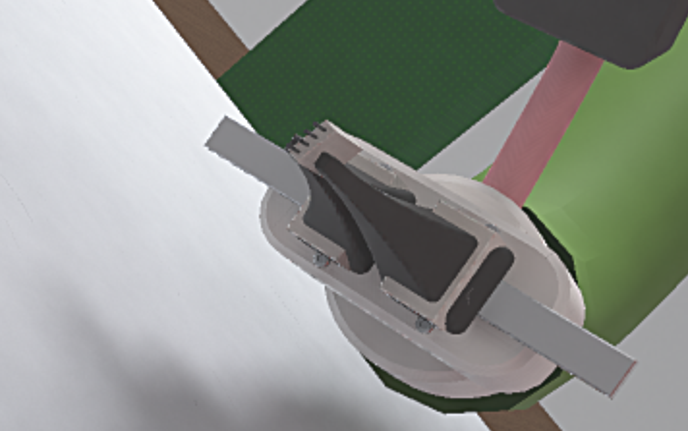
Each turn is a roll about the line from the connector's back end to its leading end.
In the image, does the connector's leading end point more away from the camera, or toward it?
Toward
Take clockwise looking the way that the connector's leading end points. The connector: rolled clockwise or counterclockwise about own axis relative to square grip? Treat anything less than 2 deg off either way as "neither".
Counterclockwise
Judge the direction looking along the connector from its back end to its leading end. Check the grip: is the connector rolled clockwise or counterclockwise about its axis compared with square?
Counterclockwise
